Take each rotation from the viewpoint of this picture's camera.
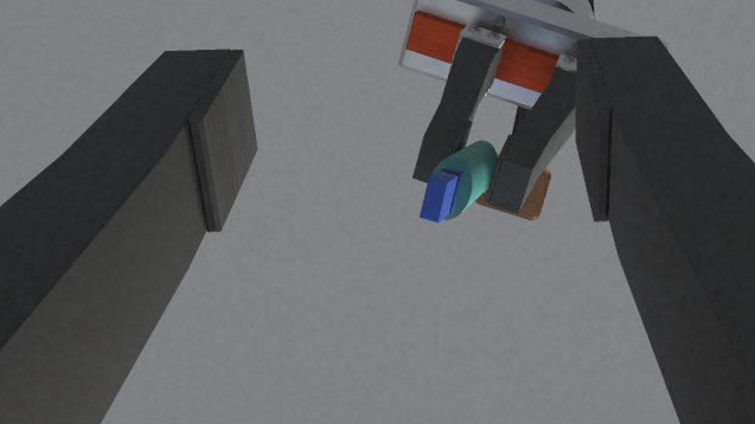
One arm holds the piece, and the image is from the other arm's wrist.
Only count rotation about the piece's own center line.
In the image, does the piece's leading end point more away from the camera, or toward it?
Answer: Toward
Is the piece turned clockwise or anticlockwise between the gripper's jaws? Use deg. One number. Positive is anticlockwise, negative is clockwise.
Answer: +4
